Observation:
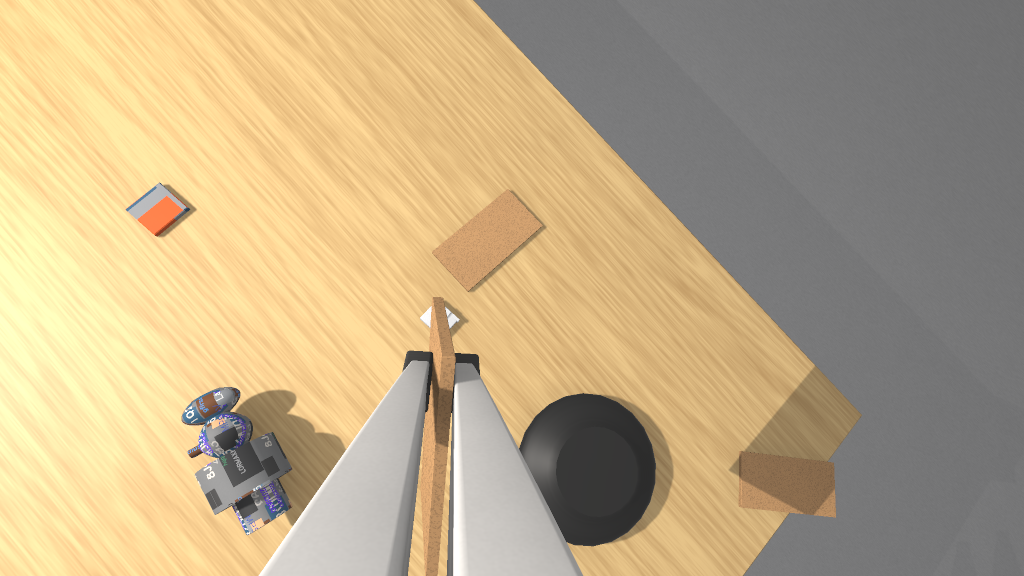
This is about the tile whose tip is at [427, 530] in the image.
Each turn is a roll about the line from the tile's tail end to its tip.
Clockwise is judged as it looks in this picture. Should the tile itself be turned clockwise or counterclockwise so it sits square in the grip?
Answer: Clockwise

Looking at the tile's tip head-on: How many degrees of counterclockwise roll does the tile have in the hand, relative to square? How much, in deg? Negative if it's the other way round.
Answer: -6

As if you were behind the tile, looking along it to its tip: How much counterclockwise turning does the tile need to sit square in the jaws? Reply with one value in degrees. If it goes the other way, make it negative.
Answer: -6
